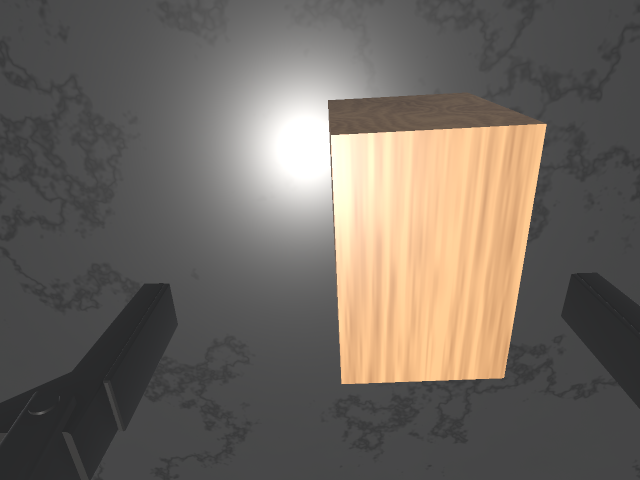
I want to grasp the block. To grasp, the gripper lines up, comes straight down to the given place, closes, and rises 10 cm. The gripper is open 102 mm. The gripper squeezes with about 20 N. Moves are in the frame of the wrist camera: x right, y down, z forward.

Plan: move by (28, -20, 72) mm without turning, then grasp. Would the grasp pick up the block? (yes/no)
yes

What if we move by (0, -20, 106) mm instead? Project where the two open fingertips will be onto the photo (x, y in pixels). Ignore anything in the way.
(244, 234) and (445, 228)

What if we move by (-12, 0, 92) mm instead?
(214, 275) and (429, 270)

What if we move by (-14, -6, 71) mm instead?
(198, 264) and (437, 258)
